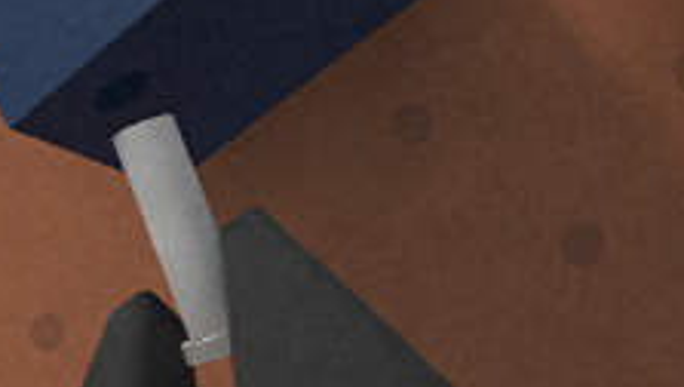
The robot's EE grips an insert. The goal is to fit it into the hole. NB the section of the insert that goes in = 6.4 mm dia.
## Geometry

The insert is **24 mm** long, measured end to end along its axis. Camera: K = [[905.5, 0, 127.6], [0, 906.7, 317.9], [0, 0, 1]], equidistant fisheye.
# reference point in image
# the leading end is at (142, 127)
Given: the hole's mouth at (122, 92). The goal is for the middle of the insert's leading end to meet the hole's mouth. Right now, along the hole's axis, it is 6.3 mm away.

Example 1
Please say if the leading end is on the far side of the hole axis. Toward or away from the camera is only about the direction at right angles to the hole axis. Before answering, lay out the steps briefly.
Leading end at (142, 127), hole at (122, 92)
Gap along the axis ≈ 6.3 mm
Pushed straight in, it lands at (111, 80)
Its miss has a component of 15.3 px towards the camera
Scale that way ≈ 4.53 px/mm
Offset = 15.3 / 4.53 = 3.4 mm
Answer: no
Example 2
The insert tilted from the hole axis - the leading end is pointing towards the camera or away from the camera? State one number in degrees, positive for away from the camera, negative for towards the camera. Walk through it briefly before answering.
If it were straight, the insert would be seen about 65° from end-on
It's seen about 81° from end-on
Its rear end leans 81 - 65 = 16° away from the camera, so its leading end points towards the camera
Answer: -16
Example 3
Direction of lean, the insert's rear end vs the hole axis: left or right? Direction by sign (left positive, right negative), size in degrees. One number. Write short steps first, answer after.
Leading end at (142, 127)
20 mm back along its center line: (215, 315)
If it were straight, that would be at (249, 293)
The difference has a component of 41.8 px left
At about 10.46 px/mm, that's 41.8 / 10.46 = 4.0 mm
Its rear end leans asin(4.0 / 20) = 12° that way, so its leading end points right
Answer: 12
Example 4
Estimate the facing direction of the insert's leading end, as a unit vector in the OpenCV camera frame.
[-0.36, -0.93, -0.04]
